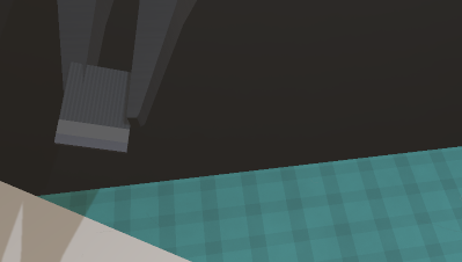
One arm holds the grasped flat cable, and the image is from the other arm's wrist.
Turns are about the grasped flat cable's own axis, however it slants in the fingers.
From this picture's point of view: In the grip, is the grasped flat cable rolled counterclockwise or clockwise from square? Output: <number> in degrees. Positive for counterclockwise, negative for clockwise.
-17
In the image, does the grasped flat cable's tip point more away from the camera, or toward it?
Toward
